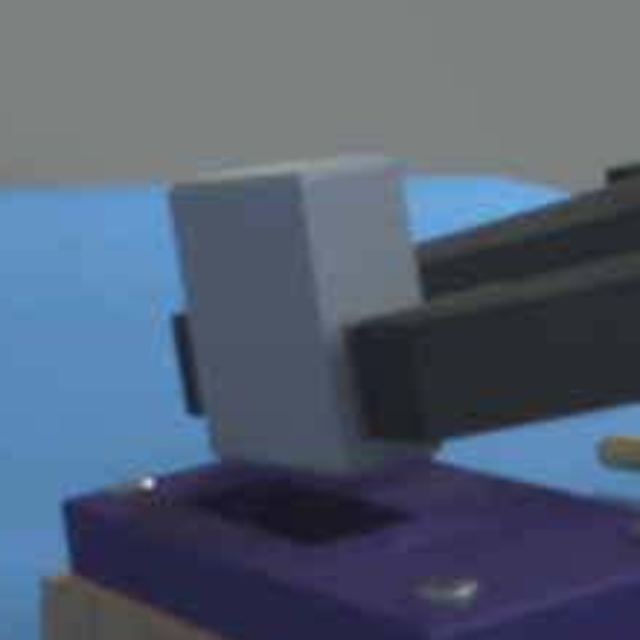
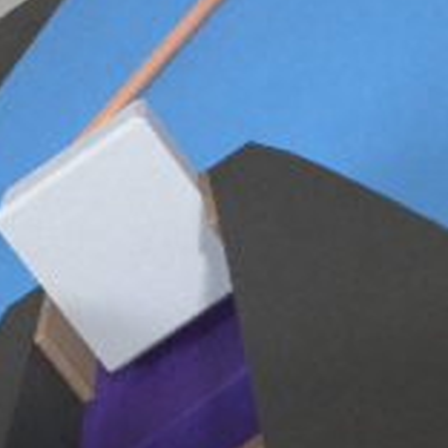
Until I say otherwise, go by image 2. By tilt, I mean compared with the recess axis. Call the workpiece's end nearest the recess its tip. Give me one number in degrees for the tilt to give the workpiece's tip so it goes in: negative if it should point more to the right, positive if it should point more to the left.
-3°
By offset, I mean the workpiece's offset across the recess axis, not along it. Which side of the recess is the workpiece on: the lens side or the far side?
the lens side
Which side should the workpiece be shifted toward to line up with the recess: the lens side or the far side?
the far side
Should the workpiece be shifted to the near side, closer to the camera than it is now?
No
